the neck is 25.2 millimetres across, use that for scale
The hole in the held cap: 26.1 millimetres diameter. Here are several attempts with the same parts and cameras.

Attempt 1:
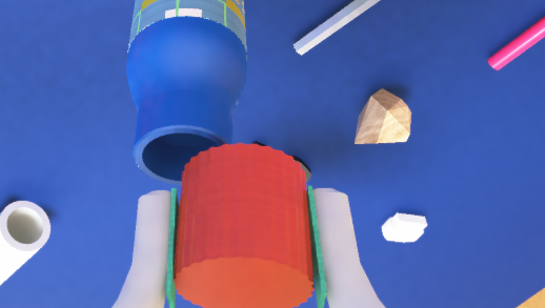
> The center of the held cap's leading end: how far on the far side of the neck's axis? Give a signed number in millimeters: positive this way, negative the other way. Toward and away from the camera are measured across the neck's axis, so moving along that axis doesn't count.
1.7
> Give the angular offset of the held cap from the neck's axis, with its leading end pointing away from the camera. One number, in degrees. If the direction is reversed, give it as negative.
-1
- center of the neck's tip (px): (183, 158)
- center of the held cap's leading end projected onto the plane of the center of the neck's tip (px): (242, 162)
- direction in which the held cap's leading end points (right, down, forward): [0.07, -0.74, 0.67]

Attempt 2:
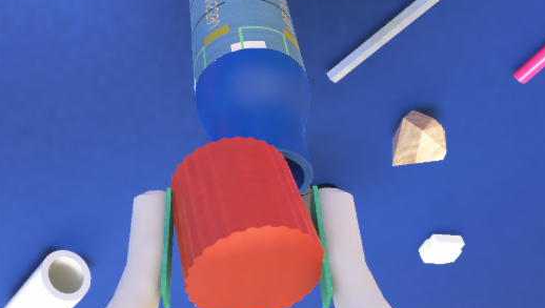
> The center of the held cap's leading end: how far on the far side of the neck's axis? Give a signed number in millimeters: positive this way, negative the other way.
-8.9
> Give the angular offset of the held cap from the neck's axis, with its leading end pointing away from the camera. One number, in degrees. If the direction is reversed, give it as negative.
7
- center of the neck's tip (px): (265, 181)
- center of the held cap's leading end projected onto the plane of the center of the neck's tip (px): (227, 163)
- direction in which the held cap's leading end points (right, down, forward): [-0.14, -0.55, 0.83]

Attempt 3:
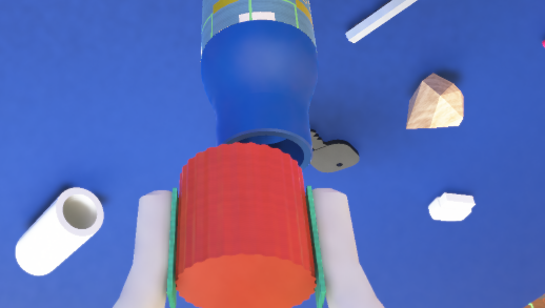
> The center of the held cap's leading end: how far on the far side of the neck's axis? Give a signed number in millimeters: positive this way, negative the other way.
-5.3
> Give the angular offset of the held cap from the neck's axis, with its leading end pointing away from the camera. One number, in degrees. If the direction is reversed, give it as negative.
3
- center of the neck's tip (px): (264, 158)
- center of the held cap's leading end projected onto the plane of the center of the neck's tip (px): (239, 147)
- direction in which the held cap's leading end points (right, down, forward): [0.03, -0.72, 0.70]
